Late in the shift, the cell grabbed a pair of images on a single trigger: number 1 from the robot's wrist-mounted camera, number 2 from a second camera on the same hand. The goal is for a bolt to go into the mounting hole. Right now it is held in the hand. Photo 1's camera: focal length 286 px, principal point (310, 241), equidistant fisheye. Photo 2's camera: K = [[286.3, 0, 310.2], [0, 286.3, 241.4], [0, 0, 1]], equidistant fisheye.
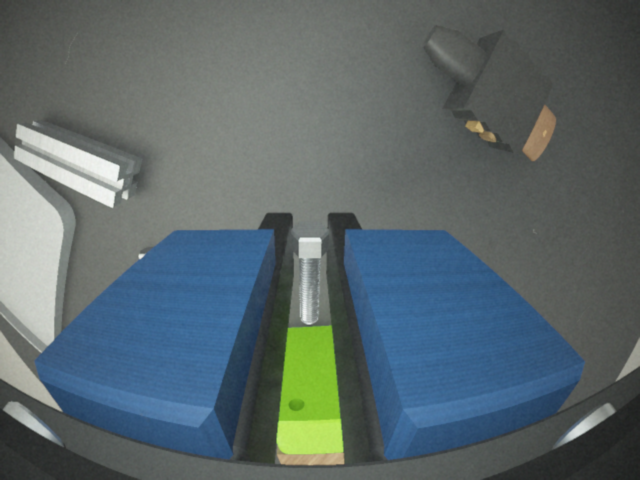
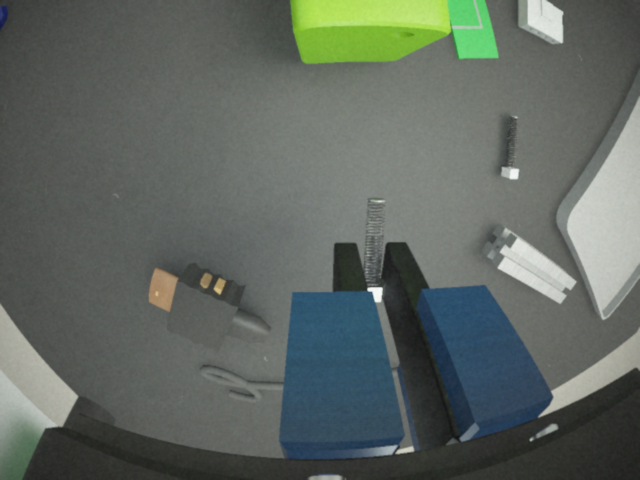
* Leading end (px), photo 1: (309, 317)
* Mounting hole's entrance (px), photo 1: (296, 404)
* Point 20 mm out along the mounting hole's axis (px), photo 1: (291, 376)
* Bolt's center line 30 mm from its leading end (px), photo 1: (310, 239)
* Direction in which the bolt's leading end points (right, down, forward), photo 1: [-0.01, 0.83, 0.55]
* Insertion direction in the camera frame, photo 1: [0.07, 0.91, 0.41]
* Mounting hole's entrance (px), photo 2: (401, 34)
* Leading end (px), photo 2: (376, 198)
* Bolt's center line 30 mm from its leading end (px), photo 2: (370, 288)
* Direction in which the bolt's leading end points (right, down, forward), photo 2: [0.00, -0.95, -0.30]
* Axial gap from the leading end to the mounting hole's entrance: 48.7 mm
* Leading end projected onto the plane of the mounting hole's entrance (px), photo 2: (368, 34)
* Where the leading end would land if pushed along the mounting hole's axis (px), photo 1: (317, 401)
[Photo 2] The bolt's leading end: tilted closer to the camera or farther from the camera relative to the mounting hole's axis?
Farther
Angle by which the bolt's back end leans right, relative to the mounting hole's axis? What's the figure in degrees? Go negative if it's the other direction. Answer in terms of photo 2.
-2
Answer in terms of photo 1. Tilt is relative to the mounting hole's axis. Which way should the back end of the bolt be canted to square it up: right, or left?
It should be canted left.
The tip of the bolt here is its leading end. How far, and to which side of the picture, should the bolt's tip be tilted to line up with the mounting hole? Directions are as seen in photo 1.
3° to the right
